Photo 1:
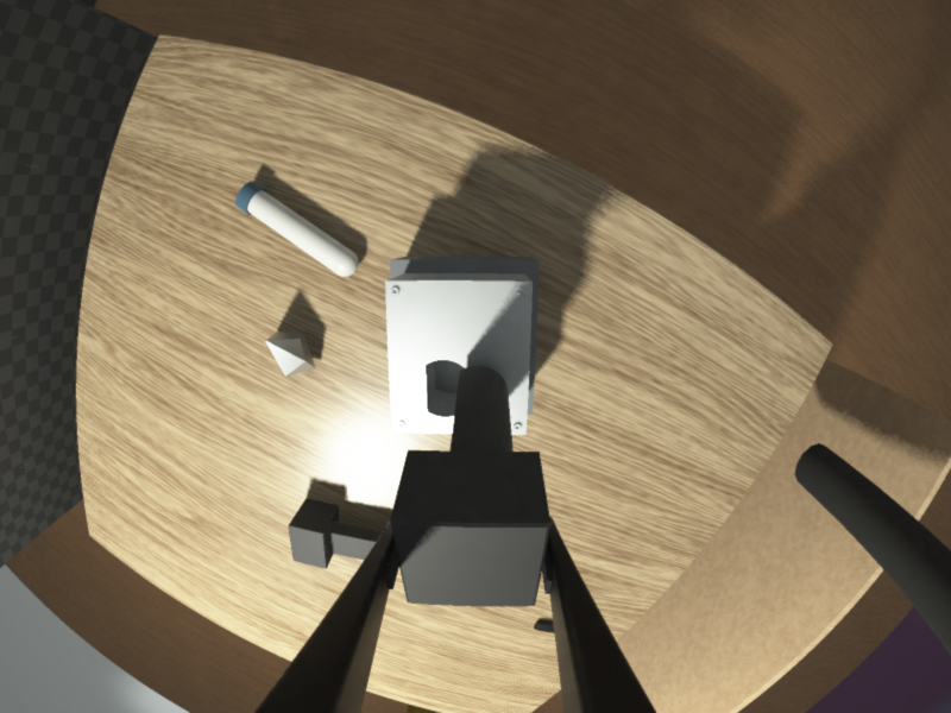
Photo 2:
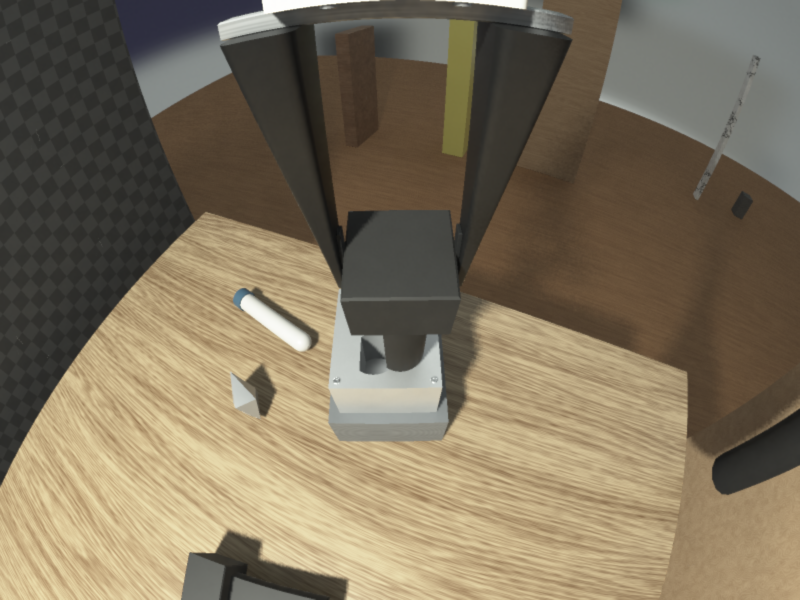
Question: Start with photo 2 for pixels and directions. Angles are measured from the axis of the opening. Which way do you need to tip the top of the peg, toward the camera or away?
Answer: away

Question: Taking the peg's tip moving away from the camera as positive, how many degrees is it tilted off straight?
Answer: 9°

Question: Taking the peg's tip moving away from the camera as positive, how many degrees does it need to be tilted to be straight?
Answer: -9°

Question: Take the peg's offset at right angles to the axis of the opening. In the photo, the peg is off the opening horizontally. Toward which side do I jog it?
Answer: The left side
